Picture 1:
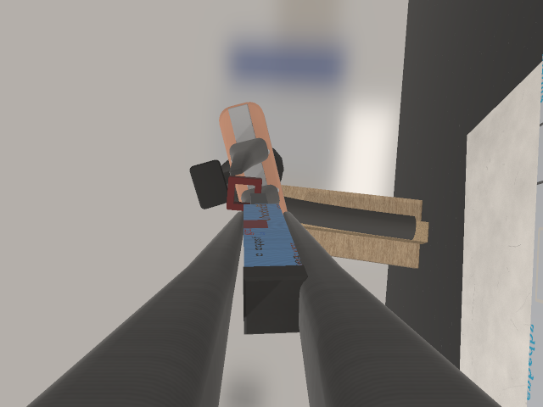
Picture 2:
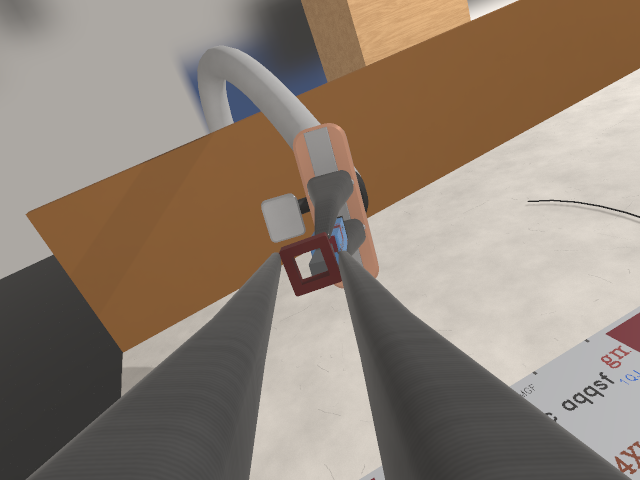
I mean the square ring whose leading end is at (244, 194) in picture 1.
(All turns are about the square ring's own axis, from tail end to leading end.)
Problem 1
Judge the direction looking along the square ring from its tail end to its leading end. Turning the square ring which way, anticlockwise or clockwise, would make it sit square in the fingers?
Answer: Clockwise
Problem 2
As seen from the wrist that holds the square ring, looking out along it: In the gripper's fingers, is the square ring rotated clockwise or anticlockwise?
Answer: Anticlockwise
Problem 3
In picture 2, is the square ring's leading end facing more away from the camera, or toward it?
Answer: Away
